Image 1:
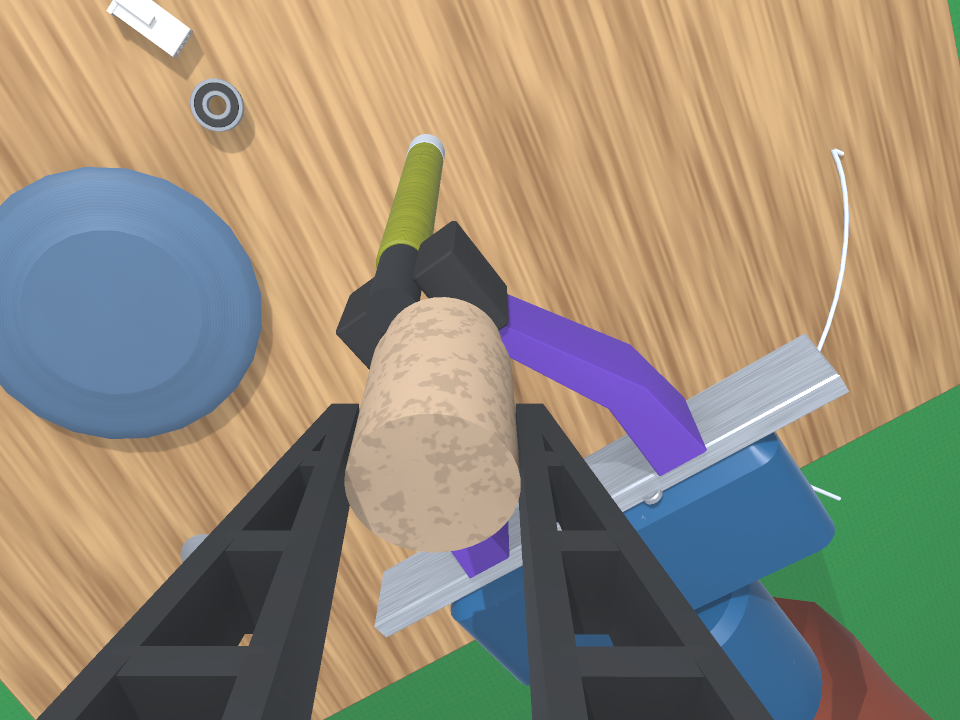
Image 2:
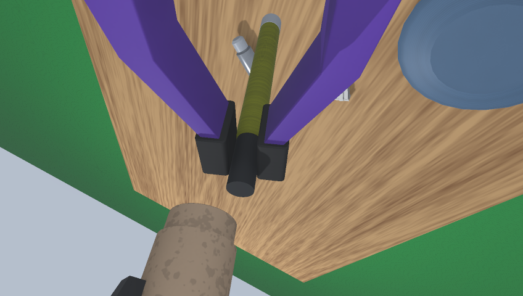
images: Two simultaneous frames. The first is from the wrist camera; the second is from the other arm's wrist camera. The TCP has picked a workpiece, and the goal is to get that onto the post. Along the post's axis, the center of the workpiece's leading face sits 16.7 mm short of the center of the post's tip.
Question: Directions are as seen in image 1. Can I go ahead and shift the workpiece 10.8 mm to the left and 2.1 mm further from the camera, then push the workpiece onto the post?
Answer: Yes. It's already straight, so go ahead.
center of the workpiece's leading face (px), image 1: (443, 350)
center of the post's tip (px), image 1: (391, 311)
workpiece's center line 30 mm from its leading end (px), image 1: (435, 448)
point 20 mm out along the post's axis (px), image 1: (381, 360)
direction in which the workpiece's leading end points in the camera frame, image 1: [0.00, -0.50, 0.87]
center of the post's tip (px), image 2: (240, 189)
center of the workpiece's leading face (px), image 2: (203, 220)
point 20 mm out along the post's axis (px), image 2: (230, 241)
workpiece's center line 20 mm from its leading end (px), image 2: (186, 285)
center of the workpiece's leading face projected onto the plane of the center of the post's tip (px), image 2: (214, 177)
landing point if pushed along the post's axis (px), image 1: (446, 310)
